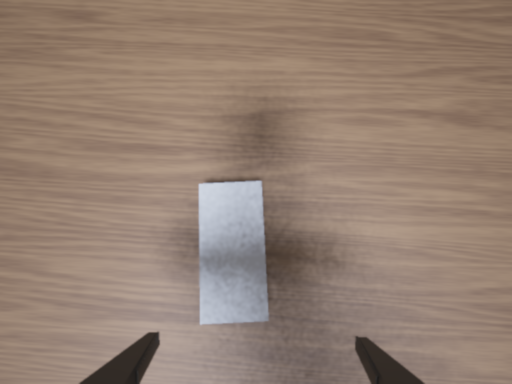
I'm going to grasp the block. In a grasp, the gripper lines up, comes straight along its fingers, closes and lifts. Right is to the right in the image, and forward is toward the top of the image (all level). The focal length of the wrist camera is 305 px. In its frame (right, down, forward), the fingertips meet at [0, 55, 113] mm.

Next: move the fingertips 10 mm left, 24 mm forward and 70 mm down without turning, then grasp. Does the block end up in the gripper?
No
